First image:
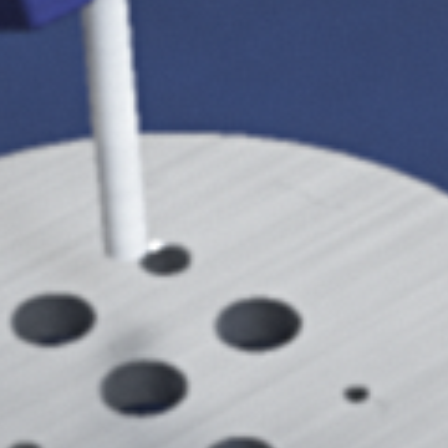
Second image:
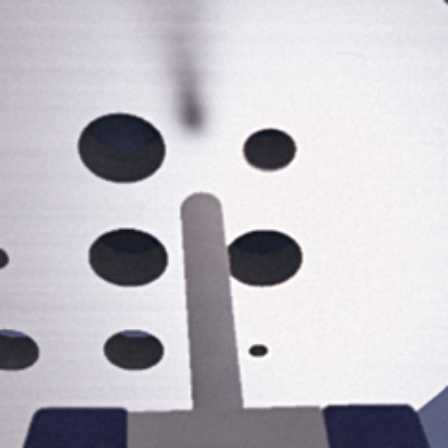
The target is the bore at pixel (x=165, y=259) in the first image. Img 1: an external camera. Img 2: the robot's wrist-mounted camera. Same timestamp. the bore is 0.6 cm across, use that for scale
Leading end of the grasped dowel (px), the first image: x=125, y=249
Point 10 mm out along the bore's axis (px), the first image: x=161, y=191
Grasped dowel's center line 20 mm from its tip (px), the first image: x=111, y=97
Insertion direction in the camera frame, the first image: [0.09, 0.75, 0.65]
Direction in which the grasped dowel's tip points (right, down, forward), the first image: [0.11, 0.82, 0.57]
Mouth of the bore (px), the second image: x=269, y=150
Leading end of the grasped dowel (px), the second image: x=201, y=209
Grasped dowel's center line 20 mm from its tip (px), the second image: x=211, y=324
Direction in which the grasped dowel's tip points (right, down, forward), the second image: [-0.08, -0.67, 0.73]
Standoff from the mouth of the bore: 0.71 cm
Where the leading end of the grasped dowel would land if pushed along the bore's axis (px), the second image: x=201, y=169
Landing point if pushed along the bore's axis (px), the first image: x=128, y=297
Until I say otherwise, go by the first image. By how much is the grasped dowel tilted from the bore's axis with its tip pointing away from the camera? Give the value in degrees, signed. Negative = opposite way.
-6
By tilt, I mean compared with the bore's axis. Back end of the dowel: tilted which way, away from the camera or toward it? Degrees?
Away from the camera, 6°
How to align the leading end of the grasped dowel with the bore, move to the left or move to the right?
Right
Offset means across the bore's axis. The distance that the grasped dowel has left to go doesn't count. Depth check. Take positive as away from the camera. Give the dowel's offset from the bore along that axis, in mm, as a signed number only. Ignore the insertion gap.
-7.0
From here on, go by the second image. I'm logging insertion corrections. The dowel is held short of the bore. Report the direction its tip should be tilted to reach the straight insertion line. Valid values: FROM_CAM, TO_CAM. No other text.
TO_CAM
